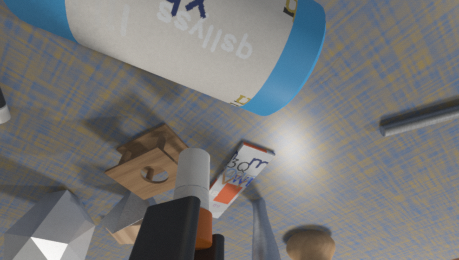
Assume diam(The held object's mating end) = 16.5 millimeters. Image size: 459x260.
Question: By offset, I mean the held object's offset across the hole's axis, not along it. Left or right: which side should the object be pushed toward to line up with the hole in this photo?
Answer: left
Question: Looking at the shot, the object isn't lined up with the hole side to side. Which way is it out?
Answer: Right
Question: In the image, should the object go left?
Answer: Yes
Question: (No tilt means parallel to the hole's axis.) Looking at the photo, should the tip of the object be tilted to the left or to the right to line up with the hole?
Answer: To the right.
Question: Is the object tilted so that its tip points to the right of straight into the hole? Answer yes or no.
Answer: no
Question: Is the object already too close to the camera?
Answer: Yes
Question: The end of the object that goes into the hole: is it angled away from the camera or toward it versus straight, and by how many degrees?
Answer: Toward the camera, 7°
